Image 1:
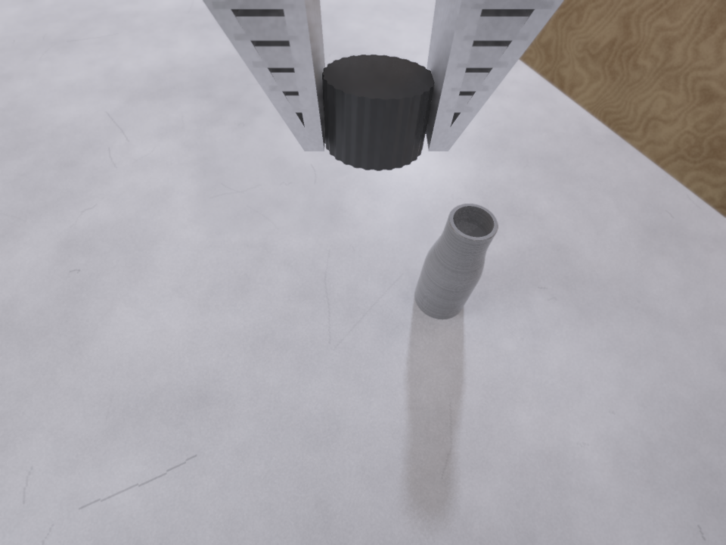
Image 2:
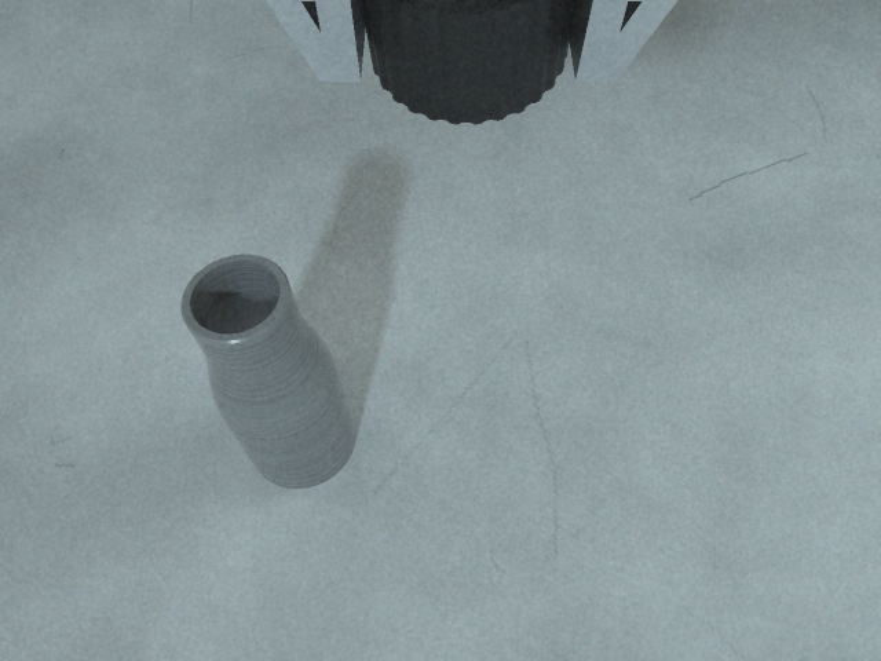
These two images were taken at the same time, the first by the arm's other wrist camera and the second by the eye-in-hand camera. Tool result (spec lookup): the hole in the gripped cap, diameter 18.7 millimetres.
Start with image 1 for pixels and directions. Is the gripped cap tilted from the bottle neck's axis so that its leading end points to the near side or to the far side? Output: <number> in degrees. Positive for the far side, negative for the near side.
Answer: -8

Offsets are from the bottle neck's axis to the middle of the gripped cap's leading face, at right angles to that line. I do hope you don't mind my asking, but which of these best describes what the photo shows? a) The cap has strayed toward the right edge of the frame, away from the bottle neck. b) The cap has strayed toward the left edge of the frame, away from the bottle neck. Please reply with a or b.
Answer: b

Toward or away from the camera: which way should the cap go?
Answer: Away from the camera

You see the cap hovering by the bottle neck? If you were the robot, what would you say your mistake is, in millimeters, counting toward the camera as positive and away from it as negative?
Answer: +19.9 mm
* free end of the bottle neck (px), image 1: (473, 221)
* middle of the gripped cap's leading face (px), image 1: (373, 143)
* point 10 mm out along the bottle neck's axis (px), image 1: (482, 201)
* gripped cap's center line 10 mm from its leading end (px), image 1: (377, 101)
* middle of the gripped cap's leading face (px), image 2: (468, 46)
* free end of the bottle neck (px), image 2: (235, 295)
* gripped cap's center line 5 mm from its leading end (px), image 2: (468, 13)
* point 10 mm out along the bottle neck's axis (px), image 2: (216, 257)
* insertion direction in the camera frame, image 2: [0.03, 0.53, 0.85]
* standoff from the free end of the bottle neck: 38.5 mm
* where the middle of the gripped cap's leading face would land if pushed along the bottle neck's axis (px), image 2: (468, 246)
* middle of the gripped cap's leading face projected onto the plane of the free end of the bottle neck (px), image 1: (367, 239)
